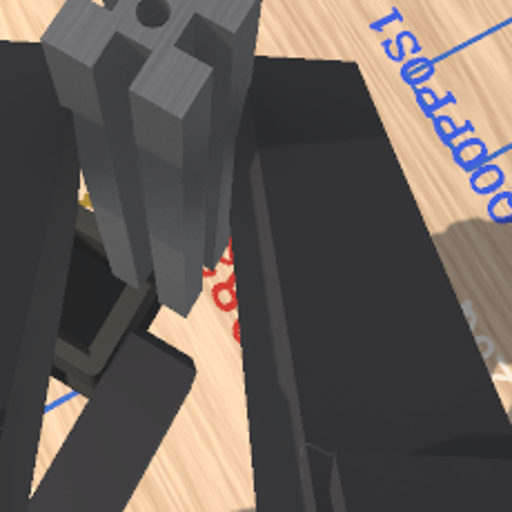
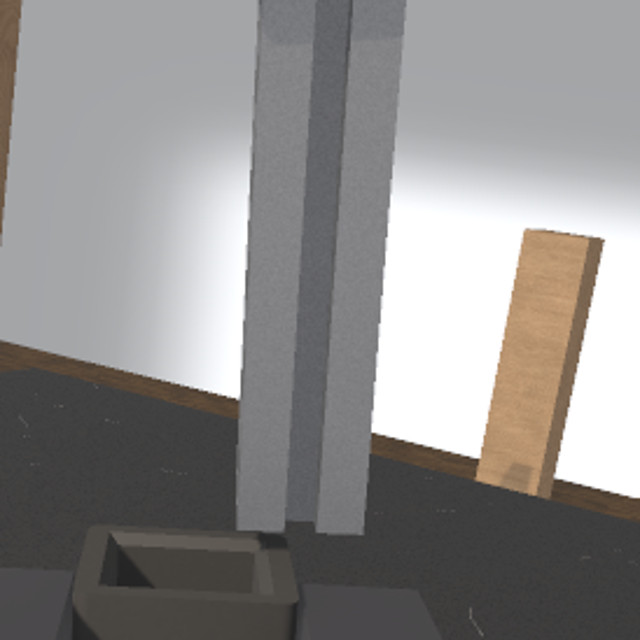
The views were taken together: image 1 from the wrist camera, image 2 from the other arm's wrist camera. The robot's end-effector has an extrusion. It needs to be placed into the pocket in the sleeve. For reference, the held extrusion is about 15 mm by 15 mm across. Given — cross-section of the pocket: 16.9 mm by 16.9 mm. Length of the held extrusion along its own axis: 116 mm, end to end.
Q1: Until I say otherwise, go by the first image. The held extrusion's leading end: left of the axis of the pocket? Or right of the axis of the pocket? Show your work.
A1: Tip at (171, 259), pocket at (73, 280)
Gap along the axis ≈ 3.4 mm
Pushed straight in, it lands at (170, 263)
Its miss has a component of 96.7 px right
Scale that way ≈ 5.58 px/mm
Offset = 96.7 / 5.58 = 17.3 mm
So: Right
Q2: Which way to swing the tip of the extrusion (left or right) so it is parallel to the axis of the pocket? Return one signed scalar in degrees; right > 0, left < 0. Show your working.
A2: Tip at (171, 259)
50 mm back along its center line: (166, 190)
If it were straight, that would be at (179, 182)
The difference has a component of 13.7 px left
At about 7.09 px/mm, that's 13.7 / 7.09 = 1.9 mm
Its back end leans asin(1.9 / 50) = 2° that way, so its tip points right
So: -2
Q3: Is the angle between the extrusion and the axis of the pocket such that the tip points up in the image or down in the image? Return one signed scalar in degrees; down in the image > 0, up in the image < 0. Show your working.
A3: Tip at (171, 259)
50 mm back along its center line: (166, 190)
If it were straight, that would be at (179, 182)
The difference has a component of 7.5 px down in the image
At about 6.92 px/mm, that's 7.5 / 6.92 = 1.1 mm
Its back end leans asin(1.1 / 50) = 1° that way, so its tip points up in the image
So: -1
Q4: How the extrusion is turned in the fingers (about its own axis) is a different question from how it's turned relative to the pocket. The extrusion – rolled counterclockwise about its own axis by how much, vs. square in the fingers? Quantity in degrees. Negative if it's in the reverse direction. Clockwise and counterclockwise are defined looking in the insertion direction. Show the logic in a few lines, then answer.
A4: Across its tip, its midline runs from (135, 238) to (207, 281)
Square in the fingers, that would run from (129, 257) to (213, 261)
So it's rolled about 28° clockwise
So: -28
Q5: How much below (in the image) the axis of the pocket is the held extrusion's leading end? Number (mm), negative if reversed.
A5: -3.2
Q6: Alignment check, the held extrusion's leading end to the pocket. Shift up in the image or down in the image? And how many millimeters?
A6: 3.2 mm down
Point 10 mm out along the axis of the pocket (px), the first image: (70, 268)
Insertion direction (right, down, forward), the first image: [-0.04, 0.42, 0.91]
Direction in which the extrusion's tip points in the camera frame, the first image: [0.00, 0.40, 0.92]
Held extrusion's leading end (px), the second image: (296, 512)
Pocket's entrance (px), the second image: (187, 561)
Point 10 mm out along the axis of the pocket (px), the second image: (191, 479)
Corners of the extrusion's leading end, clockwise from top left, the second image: (235, 491), (350, 495), (363, 534), (237, 530)
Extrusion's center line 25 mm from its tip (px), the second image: (308, 314)
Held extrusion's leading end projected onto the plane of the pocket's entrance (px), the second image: (294, 537)
